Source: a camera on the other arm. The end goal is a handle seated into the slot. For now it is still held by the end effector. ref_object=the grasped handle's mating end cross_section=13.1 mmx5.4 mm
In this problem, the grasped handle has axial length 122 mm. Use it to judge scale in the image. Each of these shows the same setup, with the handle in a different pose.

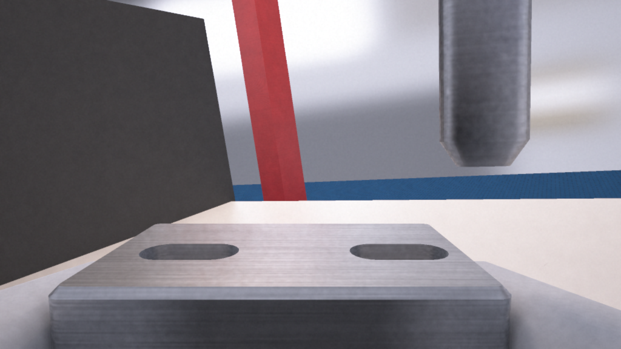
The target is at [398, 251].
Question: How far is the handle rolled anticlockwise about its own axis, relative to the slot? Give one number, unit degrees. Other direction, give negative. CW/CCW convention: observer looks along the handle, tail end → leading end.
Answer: -11
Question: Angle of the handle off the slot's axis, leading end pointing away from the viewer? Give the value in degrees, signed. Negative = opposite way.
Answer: -1
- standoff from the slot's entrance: 14 mm

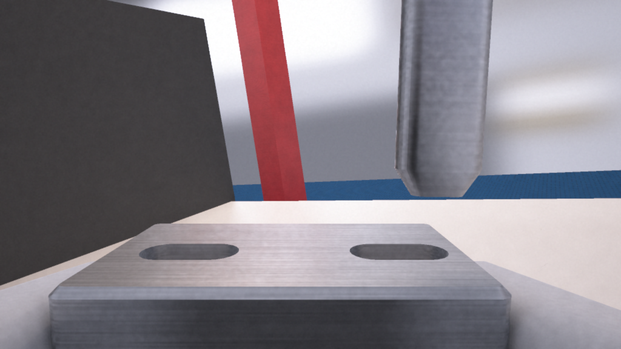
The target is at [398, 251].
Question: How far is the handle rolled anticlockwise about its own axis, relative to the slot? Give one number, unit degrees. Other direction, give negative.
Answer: 3
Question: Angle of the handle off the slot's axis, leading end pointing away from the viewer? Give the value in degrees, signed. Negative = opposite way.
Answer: -1
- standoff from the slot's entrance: 10 mm

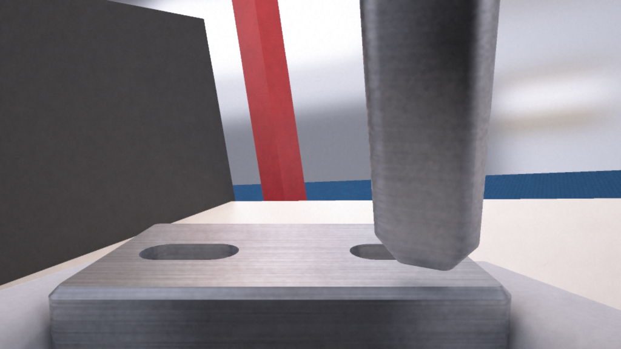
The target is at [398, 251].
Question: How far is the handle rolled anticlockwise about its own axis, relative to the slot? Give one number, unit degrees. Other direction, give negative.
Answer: -25
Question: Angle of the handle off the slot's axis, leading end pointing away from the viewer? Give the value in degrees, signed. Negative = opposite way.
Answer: 21
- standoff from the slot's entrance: 3 mm

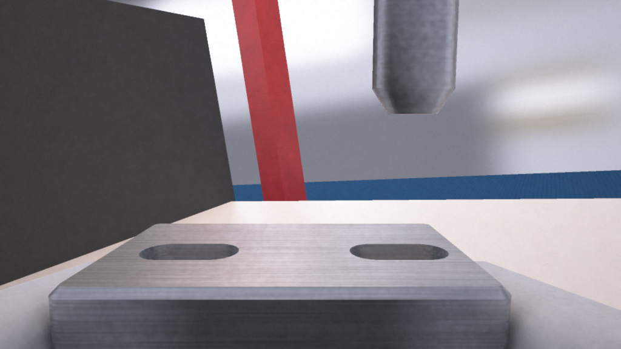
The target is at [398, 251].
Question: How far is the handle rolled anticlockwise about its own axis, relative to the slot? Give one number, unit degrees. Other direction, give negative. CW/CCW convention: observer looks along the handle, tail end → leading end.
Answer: -2
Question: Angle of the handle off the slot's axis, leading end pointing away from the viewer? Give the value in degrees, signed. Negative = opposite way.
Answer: 0
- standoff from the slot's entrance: 22 mm

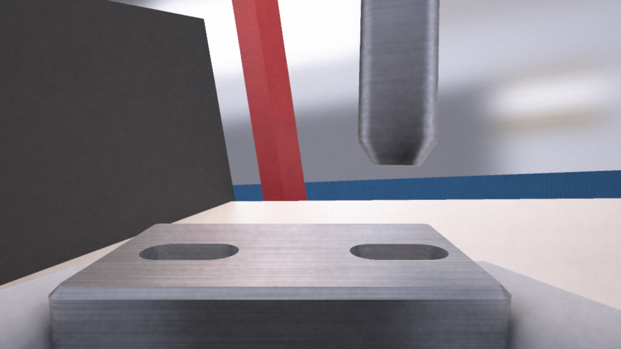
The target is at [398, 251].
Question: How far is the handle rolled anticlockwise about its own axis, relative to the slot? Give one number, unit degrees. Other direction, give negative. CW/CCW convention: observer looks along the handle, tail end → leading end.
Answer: -14
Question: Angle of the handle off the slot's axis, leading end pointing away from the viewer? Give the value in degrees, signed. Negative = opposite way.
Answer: -9
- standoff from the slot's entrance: 14 mm

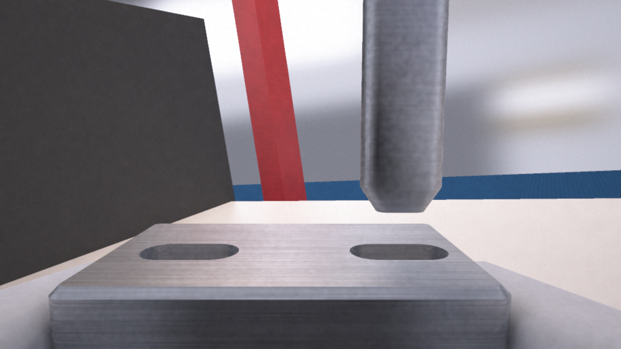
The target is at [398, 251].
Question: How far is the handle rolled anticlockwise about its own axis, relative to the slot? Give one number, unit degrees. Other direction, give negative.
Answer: 0
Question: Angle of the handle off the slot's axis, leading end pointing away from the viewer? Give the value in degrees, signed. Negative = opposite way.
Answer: 0
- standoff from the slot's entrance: 7 mm

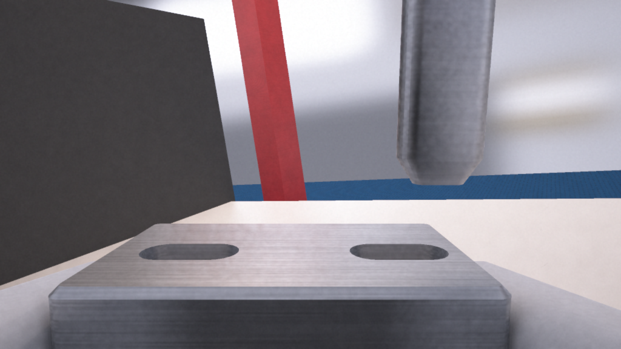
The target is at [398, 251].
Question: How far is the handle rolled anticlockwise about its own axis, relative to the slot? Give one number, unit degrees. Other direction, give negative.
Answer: 0
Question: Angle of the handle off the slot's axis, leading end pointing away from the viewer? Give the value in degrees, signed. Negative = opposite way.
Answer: 3
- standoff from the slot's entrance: 12 mm

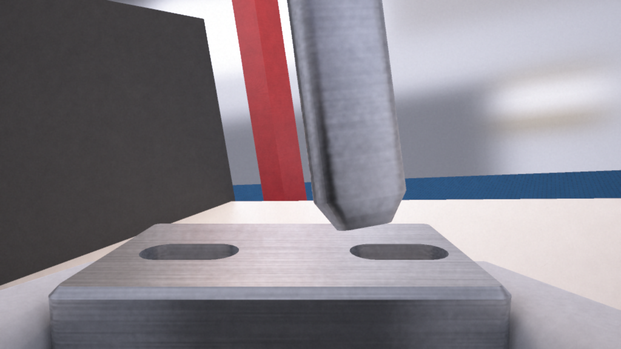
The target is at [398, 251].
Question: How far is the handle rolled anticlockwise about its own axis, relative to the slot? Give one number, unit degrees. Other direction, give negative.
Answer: 15
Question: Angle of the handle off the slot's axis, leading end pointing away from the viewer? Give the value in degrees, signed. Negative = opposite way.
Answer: -4
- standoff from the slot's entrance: 7 mm
